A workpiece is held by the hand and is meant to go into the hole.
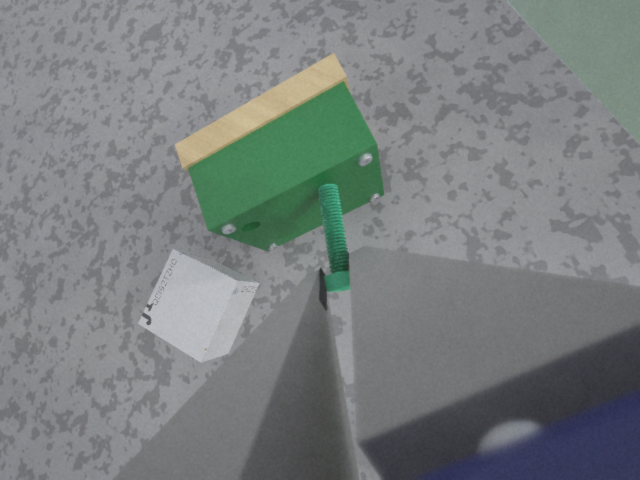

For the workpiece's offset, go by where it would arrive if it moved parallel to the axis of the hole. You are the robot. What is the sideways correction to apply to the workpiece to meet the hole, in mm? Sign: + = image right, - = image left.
-34 mm

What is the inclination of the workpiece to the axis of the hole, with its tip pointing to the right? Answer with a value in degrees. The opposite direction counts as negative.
14

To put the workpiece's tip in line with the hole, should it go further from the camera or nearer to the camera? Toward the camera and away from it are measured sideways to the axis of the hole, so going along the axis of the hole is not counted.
further

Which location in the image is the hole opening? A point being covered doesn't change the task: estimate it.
(251,226)

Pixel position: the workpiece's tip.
(327,187)

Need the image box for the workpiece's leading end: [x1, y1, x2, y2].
[317, 183, 337, 192]

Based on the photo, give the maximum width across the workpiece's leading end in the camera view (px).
20

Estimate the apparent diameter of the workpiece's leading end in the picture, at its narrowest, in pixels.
8

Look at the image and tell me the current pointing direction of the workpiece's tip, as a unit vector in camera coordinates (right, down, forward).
[-0.14, -0.96, 0.24]

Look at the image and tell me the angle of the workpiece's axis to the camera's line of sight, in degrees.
67

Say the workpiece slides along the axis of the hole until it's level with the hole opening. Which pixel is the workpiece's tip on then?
(326,185)

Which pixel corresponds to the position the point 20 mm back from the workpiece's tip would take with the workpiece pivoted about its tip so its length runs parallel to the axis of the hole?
(348,233)
